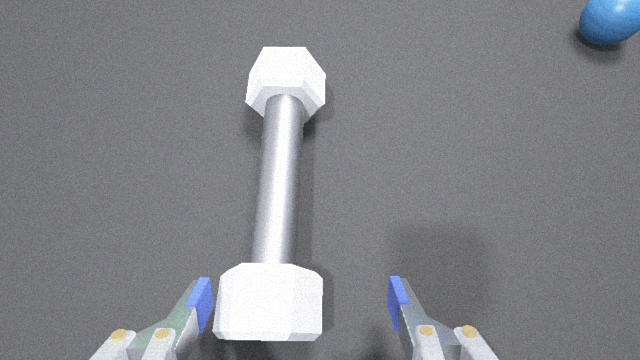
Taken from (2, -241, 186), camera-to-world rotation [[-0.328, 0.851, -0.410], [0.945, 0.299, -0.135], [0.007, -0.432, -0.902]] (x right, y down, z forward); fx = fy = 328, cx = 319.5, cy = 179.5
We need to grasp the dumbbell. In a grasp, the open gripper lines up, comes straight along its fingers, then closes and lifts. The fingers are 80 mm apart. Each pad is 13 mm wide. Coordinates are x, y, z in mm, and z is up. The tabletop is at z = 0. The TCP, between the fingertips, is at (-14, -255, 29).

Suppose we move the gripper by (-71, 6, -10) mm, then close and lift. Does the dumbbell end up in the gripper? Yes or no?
No

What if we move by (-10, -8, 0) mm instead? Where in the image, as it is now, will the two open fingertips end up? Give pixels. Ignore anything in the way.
(205, 265) and (375, 264)

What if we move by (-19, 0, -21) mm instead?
(239, 261) and (388, 260)
